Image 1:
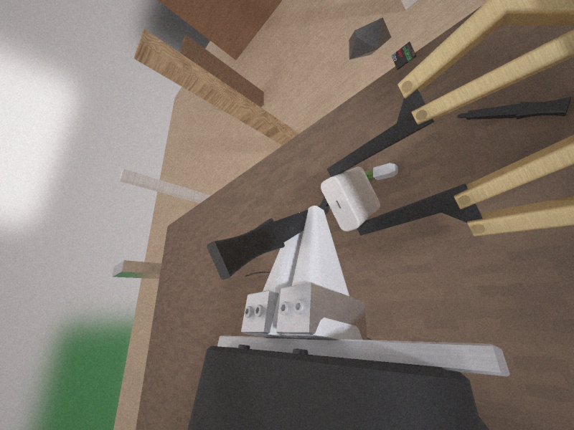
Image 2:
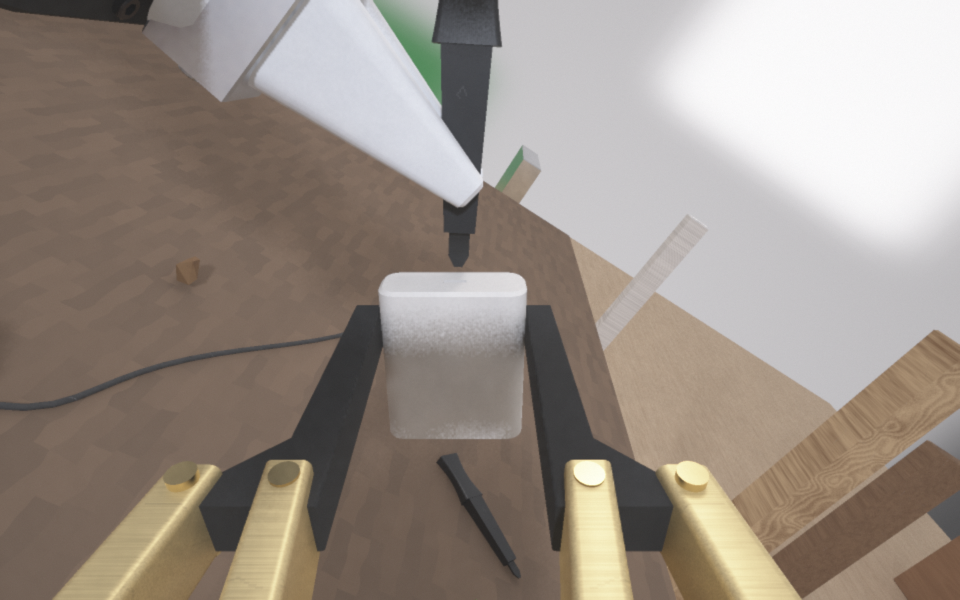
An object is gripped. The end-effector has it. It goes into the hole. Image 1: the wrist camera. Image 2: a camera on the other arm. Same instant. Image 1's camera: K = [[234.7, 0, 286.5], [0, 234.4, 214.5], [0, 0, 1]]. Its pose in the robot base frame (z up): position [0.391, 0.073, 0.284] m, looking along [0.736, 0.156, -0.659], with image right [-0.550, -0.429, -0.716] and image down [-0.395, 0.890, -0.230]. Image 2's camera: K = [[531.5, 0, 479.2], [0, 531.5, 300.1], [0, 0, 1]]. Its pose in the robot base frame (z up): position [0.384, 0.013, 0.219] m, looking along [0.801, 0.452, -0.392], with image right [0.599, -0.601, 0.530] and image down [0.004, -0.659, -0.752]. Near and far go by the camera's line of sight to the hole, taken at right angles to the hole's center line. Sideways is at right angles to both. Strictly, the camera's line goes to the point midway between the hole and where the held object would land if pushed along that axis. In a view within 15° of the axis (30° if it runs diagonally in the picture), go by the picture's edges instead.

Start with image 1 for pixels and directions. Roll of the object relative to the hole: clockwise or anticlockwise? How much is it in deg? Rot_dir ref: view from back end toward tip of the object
Unclear from this view: probably between 5° clockwise and 24° anticlockwise. I'd look again from closer, or from another side.
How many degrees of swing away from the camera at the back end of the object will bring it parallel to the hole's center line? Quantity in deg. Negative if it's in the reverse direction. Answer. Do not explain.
-1
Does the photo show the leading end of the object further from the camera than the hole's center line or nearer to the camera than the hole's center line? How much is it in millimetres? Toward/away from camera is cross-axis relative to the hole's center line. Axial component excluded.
6.7 mm further
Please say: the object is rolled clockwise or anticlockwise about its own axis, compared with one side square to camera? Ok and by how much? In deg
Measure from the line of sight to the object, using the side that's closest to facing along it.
Hard to tell from this view: somewhere between 29° clockwise and 3° anticlockwise. A closer look or another angle would help.
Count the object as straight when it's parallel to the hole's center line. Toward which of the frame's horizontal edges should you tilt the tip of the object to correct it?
Toward the top edge
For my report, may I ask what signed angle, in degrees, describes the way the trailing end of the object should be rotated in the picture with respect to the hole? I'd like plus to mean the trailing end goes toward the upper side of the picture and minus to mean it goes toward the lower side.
-3°
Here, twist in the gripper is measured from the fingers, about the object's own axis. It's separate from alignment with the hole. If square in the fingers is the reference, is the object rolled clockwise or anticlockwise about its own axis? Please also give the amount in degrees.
Unclear from this view: probably between 20° clockwise and 9° anticlockwise. A closer look or another angle would help.
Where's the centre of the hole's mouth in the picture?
x=338, y=204
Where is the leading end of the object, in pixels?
x=328, y=208
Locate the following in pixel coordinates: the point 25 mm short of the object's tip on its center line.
x=304, y=219
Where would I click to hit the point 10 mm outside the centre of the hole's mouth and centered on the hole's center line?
x=330, y=209
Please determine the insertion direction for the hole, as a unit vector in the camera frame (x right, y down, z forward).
[0.60, -0.30, 0.74]
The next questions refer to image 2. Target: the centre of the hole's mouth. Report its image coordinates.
x=455, y=281
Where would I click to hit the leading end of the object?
x=458, y=266
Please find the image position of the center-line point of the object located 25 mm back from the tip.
x=462, y=163
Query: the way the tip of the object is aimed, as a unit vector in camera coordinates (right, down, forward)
[-0.05, 0.92, 0.39]
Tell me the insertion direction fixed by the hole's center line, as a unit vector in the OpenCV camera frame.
[0.00, 0.91, 0.41]
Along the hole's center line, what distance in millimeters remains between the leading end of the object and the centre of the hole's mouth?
1.1 mm
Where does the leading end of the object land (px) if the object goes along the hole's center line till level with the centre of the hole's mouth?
x=458, y=270
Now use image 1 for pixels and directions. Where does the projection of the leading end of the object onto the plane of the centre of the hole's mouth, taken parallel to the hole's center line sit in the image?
x=329, y=207
